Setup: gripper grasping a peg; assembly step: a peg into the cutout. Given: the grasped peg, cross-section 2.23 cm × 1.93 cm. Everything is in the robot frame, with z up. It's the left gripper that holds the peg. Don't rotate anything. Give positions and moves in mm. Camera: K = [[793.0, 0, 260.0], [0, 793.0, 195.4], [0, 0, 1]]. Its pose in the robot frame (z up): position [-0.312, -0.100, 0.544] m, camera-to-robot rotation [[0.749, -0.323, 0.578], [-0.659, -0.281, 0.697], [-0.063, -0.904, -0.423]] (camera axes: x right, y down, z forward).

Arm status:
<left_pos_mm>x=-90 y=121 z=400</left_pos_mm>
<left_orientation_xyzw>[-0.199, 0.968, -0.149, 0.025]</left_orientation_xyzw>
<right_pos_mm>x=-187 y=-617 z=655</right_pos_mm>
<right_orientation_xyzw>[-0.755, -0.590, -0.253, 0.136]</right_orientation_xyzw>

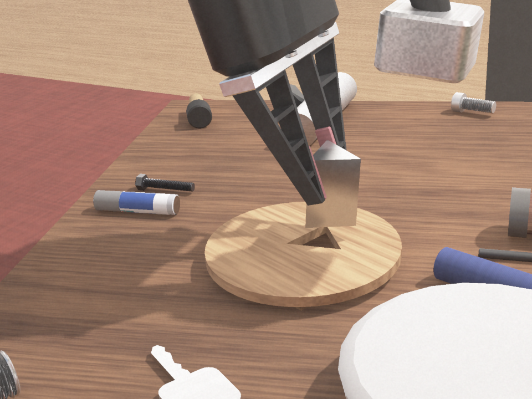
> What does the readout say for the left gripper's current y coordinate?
121
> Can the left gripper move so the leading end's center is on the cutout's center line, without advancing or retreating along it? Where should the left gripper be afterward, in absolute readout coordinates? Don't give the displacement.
x=-96 y=122 z=400
